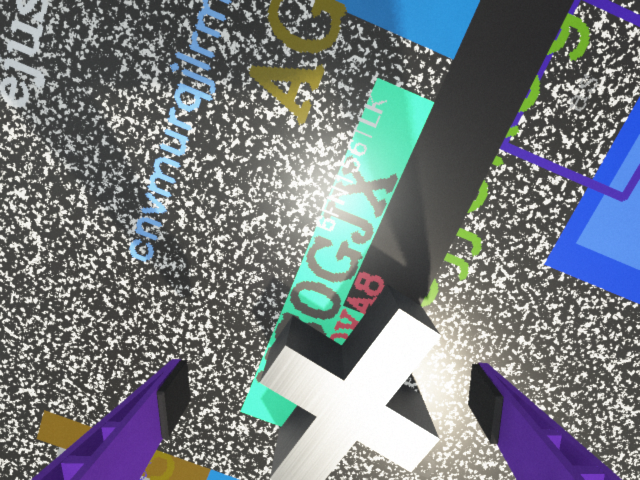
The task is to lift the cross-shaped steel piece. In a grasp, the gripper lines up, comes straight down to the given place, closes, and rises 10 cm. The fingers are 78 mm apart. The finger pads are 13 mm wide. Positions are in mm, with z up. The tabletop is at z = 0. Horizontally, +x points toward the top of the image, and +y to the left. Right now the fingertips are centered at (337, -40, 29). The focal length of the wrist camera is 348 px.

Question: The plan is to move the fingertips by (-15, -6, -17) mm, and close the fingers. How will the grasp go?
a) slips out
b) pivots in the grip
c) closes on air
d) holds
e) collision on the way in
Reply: d

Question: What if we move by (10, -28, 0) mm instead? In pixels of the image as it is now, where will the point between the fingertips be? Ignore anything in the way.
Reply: (431, 351)

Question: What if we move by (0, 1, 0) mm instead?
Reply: (325, 381)

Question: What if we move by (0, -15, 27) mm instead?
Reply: (402, 463)

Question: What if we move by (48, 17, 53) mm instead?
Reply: (160, 278)

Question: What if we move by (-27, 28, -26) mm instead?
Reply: (251, 402)
